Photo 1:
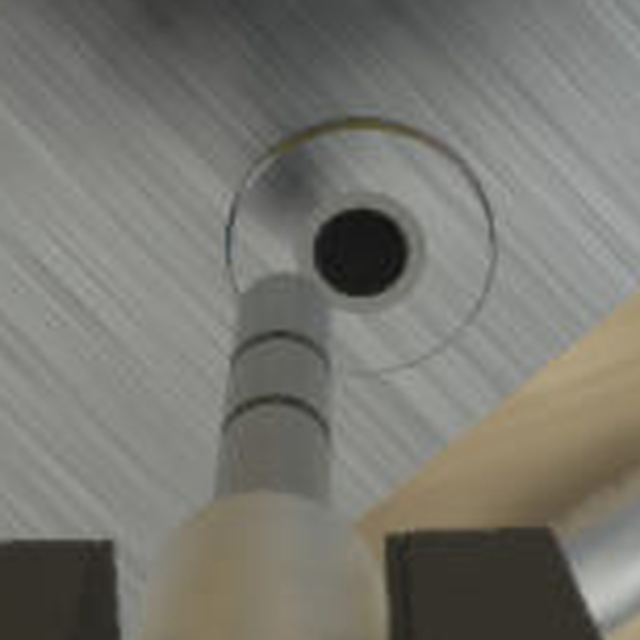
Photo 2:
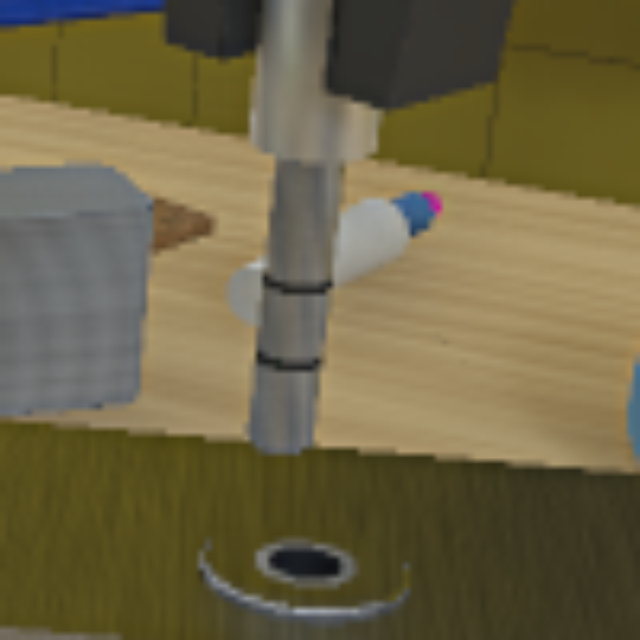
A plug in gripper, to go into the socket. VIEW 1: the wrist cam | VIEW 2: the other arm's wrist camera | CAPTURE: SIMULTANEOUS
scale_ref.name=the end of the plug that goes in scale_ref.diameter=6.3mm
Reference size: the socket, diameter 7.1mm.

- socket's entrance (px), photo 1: (360, 252)
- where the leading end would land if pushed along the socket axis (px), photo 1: (289, 245)
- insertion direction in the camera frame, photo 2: [-0.04, 0.90, 0.44]
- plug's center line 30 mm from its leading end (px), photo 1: (265, 600)
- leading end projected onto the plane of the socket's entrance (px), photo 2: (268, 542)
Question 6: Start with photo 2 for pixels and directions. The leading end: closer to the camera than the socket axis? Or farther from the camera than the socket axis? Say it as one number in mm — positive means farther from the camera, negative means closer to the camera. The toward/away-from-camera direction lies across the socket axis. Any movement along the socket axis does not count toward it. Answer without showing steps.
4
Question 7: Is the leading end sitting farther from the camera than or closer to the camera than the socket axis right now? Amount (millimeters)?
farther, 4 mm
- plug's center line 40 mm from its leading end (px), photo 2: (324, 35)
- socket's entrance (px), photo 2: (305, 563)
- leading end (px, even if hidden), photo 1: (284, 310)
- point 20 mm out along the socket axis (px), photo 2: (328, 369)
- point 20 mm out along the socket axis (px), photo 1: (366, 393)
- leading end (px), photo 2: (279, 446)
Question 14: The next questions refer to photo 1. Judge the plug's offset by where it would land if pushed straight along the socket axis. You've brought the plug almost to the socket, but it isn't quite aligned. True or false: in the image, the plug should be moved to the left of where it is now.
False
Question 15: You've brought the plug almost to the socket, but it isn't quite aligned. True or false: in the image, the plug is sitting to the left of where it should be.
True
